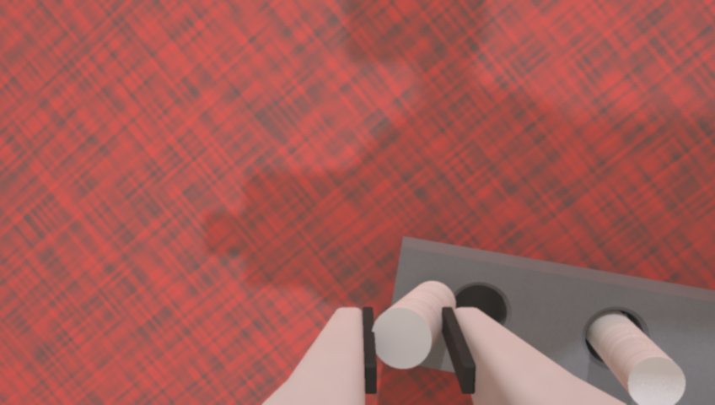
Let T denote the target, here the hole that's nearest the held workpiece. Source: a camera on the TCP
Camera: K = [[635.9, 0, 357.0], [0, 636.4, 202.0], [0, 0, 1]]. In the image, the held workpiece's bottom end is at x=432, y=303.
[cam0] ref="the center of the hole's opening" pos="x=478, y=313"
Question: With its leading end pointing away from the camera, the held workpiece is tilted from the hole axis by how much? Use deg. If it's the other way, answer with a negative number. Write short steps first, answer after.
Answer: Leading end at x=432, y=303
30 mm back along its center line: x=414, y=324
If it were straight, that would be at x=435, y=340
The difference has a component of 19.0 px closer to the camera
At about 4.33 px/mm, that's 19.0 / 4.33 = 4.4 mm
Its tail end leans asin(4.4 / 30) = 8° that way, so its leading end points farther from the camera
=> 8

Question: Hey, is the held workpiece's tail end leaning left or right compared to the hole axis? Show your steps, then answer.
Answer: Leading end at x=432, y=303
30 mm back along its center line: x=414, y=324
If it were straight, that would be at x=435, y=340
The difference has a component of 17.8 px left
At about 4.45 px/mm, that's 17.8 / 4.45 = 4.0 mm
Its tail end leans asin(4.0 / 30) = 8° that way, so its leading end points right
=> left

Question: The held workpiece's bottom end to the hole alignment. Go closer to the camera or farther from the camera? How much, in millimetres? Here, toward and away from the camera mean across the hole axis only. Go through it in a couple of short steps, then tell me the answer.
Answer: Leading end at x=432, y=303, hole at x=478, y=313
Gap along the axis ≈ 3.9 mm
Pushed straight in, it lands at x=432, y=299
Its miss has a component of 21.0 px closer to the camera
Scale that way ≈ 3.54 px/mm
Offset = 21.0 / 3.54 = 5.9 mm
=> 5.9 mm farther
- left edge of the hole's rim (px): x=451, y=318
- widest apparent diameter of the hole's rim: 57 px
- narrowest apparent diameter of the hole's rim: 54 px
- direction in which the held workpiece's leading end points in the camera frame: [0.26, 0.00, 0.97]
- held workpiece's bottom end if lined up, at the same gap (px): x=480, y=317
